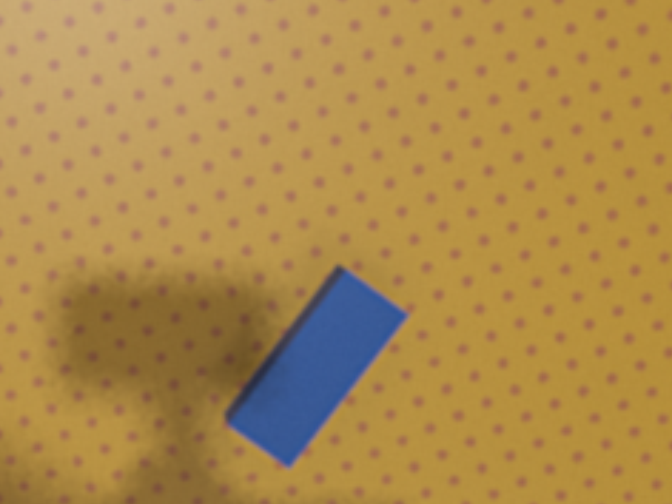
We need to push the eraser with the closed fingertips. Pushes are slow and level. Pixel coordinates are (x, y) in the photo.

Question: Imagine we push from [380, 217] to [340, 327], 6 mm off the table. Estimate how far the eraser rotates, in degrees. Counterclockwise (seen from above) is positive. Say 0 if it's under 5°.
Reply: 0
